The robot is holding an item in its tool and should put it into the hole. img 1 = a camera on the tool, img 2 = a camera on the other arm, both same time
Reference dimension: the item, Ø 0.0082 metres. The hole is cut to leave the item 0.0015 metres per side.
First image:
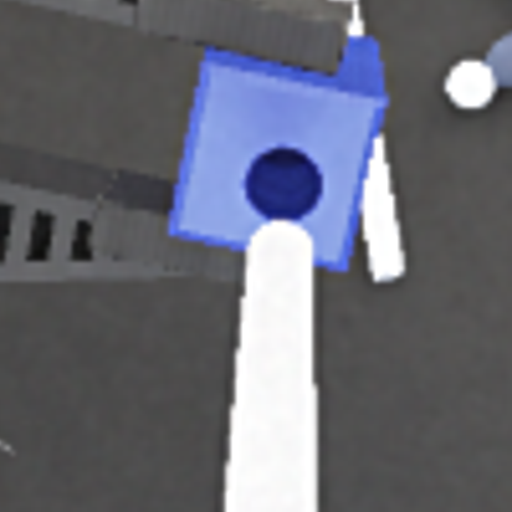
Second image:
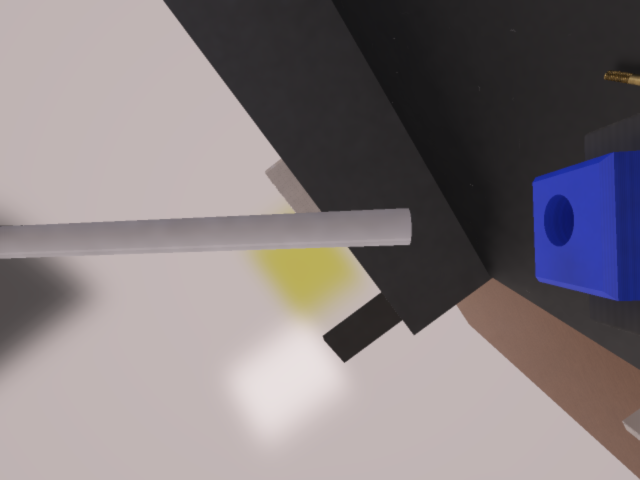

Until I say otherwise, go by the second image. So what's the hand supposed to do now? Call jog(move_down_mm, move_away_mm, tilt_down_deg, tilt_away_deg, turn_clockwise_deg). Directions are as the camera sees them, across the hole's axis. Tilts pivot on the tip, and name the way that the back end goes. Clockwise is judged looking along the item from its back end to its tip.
jog(0.0, 0.0, 0, 0, 0)
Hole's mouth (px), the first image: (283, 185)
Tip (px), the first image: (280, 253)
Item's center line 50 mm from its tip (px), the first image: (274, 400)
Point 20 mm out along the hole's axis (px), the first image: (281, 226)
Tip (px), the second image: (408, 226)
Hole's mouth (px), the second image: (557, 220)
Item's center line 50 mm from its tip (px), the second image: (195, 234)
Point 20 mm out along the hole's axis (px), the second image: (462, 224)
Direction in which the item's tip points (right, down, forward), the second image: [0.99, -0.04, -0.10]
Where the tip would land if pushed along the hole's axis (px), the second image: (557, 220)
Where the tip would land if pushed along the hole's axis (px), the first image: (283, 185)
